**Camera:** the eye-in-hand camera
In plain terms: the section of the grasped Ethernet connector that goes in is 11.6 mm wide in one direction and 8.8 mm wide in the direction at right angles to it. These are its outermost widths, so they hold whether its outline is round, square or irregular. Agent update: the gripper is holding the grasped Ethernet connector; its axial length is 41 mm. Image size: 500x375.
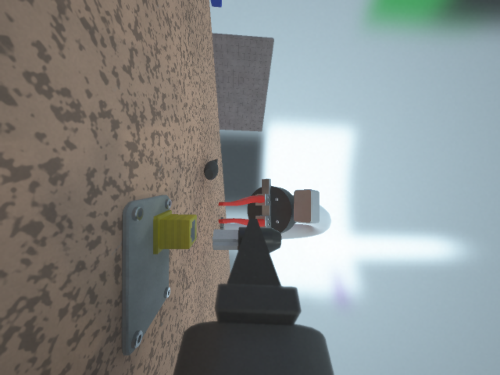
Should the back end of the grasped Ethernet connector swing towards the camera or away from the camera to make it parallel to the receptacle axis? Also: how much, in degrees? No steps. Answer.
0°
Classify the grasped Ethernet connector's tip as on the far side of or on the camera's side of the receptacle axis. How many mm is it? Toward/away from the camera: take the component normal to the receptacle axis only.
Can't tell exactly from this view: probably between 1.0 mm to the camera's side and 9.0 mm to the far side. I'd look again from closer, or from another side.
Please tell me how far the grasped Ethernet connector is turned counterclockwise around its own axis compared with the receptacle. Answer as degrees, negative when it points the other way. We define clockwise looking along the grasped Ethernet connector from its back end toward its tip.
39
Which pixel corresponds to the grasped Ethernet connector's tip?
[213, 239]
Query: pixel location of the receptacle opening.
[193, 230]
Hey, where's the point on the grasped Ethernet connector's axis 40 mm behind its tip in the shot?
[278, 240]
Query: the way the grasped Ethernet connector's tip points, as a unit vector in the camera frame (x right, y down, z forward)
[-1.00, -0.03, -0.06]
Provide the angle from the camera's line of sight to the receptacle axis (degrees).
77°
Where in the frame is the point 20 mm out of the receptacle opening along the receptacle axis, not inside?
[227, 231]
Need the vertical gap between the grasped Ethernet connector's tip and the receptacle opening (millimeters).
11.4 mm
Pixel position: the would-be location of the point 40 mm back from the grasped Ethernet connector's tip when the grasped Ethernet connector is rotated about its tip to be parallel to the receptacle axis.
[278, 240]
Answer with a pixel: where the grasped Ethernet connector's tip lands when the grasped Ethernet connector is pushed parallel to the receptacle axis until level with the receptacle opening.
[194, 239]
